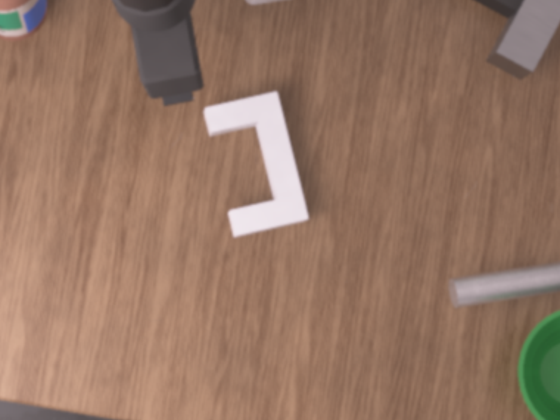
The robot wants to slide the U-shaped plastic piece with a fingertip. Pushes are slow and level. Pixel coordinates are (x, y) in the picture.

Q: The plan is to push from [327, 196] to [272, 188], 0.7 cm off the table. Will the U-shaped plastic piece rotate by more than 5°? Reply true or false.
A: true
